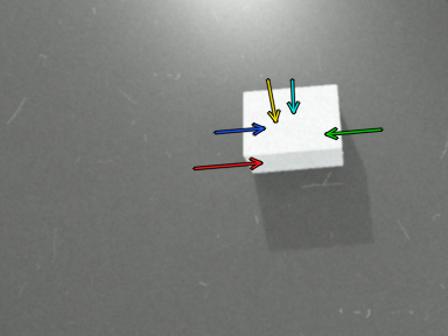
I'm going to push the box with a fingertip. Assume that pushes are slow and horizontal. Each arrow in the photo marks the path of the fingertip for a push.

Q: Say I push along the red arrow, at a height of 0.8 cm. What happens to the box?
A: It slides, and turns counterclockwise by about 15° (seen from above).
